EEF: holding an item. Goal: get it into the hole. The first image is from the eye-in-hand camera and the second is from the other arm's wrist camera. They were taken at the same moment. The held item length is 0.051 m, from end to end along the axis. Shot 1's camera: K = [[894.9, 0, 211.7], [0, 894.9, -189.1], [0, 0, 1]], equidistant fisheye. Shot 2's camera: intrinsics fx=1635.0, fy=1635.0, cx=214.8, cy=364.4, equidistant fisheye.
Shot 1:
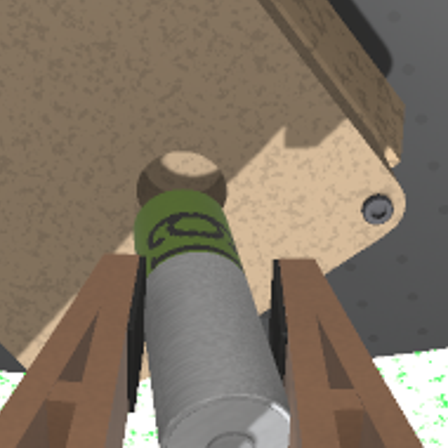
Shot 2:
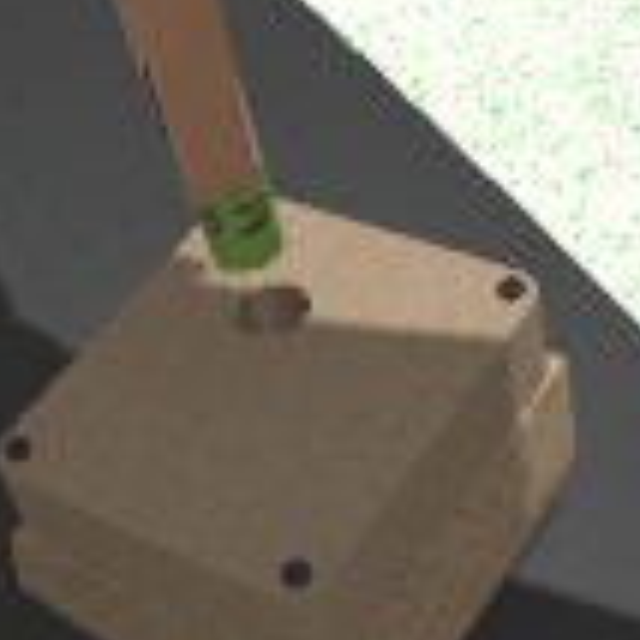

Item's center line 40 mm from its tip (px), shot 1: (216, 390)
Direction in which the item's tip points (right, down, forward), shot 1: [-0.13, -0.03, 0.99]
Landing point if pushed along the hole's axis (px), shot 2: (266, 311)
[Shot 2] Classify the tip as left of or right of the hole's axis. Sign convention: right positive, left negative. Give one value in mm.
-1.3
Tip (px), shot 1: (180, 229)
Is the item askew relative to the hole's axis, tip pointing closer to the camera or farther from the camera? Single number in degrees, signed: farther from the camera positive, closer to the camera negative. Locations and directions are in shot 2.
-7
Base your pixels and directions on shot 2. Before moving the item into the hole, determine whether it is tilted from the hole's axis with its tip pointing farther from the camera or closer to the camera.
Closer
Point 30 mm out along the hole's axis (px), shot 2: (239, 195)
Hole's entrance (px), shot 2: (272, 309)
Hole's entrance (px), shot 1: (181, 192)
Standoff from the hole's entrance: 16.2 mm
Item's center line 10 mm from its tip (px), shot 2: (236, 209)
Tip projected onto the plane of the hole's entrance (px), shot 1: (182, 185)
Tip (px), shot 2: (248, 251)
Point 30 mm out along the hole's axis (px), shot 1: (178, 283)
